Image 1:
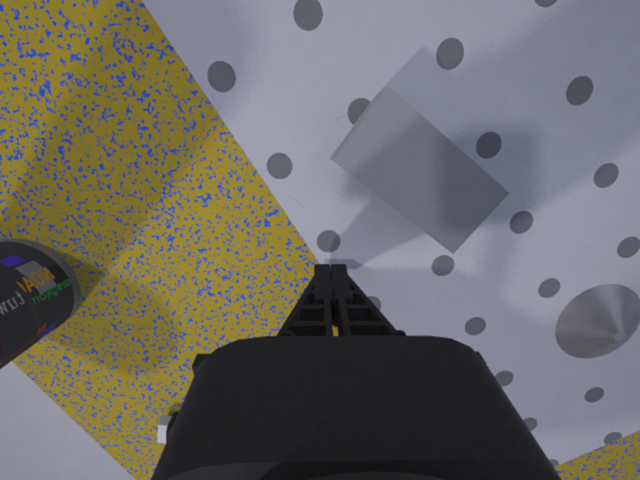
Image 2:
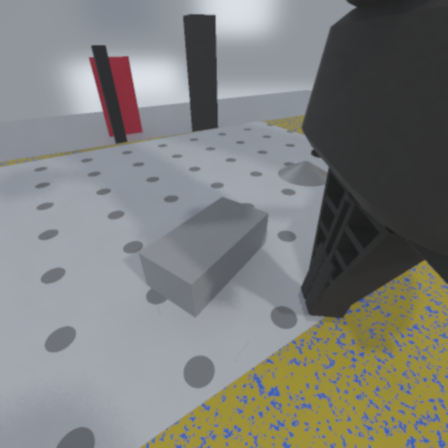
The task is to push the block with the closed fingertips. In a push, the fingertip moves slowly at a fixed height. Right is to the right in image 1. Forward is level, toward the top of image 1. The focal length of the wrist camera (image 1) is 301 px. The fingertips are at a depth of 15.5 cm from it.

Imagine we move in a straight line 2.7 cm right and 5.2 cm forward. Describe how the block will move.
It slides, and turns clockwise by about 20° (seen from above).
